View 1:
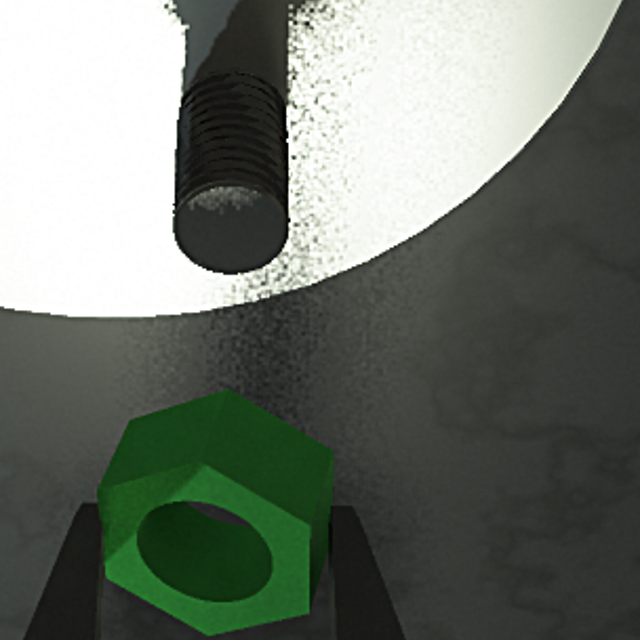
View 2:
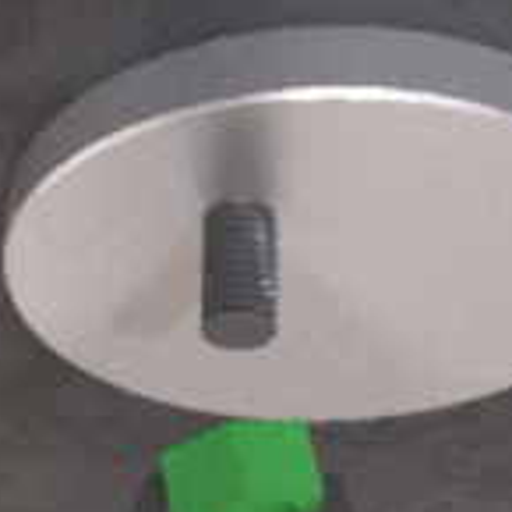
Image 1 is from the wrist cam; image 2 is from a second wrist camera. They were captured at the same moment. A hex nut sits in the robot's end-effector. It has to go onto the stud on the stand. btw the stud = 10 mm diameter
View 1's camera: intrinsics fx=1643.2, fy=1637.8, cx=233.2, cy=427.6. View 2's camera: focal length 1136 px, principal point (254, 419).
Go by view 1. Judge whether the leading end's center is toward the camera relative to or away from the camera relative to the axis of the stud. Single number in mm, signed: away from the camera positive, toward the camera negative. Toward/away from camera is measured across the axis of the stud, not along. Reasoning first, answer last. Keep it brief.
View 1: leading end at (233, 476), stud at (230, 231)
View 2: leading end at (233, 448), stud at (238, 334)
Let g be the gap along the axis, d the offset away from view 1's camera, and s the offset to the right in view 1
s ≈ 0.4 mm
In view 1 it looks 19.1 mm out along the axis: 0.61 g + 0.8 d = 19.1
In view 2 it looks 12.6 mm out along the axis: 0.89 g - 0.46 d + 0.01 s = 12.6
Solving: g = 19.0 mm, d = 9.4 mm
Answer: 9.4
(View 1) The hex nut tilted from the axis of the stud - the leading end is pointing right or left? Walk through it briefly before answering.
Leading end at (233, 476)
10 mm back along its center line: (198, 567)
If it were straight, that would be at (232, 574)
The difference has a component of 33.4 px left
At about 13.6 px/mm, that's 33.4 / 13.6 = 2.5 mm
Its tail end leans asin(2.5 / 10) = 14° that way, so its leading end points right
Answer: Right
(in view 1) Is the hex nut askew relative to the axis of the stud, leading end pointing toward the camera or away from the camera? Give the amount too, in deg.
Away, 2°
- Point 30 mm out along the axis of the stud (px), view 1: (227, 495)
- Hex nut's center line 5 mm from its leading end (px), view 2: (243, 490)
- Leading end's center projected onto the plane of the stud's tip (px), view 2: (235, 297)
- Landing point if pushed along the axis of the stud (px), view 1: (234, 318)
